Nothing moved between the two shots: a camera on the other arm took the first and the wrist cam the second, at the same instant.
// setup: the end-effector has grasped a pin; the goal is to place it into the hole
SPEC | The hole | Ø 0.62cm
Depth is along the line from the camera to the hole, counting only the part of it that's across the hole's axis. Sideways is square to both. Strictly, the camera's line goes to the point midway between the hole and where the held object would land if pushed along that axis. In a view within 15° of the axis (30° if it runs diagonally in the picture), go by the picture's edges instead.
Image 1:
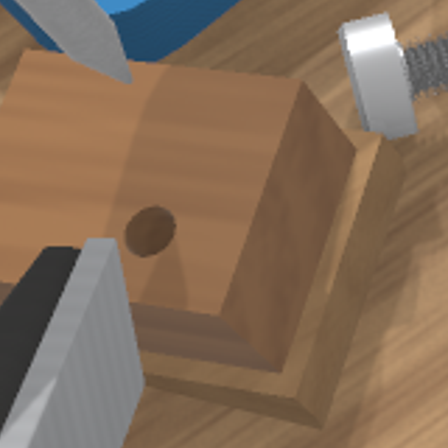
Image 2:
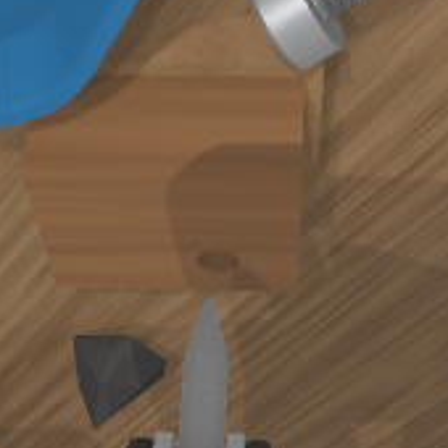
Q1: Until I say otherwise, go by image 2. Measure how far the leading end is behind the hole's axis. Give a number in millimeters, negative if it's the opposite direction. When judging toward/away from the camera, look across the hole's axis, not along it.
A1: -12

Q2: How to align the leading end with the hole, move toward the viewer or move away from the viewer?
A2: Away

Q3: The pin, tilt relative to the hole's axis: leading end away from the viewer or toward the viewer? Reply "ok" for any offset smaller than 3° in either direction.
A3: ok

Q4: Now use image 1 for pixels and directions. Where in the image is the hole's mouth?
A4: (149, 231)

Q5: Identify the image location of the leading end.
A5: (129, 81)

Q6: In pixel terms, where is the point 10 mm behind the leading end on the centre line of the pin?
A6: (84, 31)

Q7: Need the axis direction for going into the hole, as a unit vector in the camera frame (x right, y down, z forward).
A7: [0.25, 0.42, 0.87]

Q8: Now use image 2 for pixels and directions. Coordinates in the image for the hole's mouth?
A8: (217, 261)

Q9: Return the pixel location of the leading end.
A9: (209, 299)

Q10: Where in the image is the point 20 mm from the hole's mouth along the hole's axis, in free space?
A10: (211, 382)

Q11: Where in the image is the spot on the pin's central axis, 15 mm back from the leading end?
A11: (203, 398)

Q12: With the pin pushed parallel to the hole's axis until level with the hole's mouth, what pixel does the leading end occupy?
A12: (214, 216)

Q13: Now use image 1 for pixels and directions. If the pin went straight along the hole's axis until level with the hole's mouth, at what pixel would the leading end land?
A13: (183, 139)

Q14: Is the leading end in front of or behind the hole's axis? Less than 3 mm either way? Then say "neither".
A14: Behind

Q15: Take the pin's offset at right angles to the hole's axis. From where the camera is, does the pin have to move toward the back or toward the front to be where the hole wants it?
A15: front
